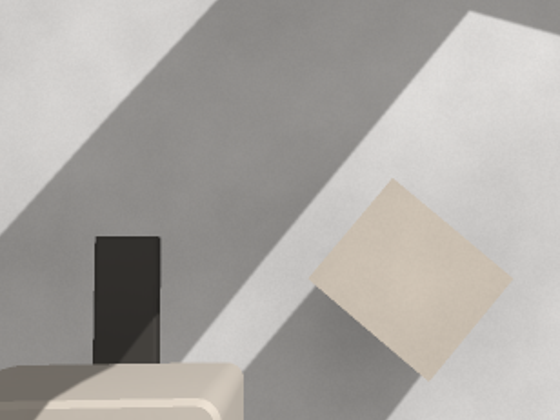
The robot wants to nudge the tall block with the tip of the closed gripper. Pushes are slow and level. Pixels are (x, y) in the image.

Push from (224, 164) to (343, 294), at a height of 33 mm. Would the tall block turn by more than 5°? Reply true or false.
true
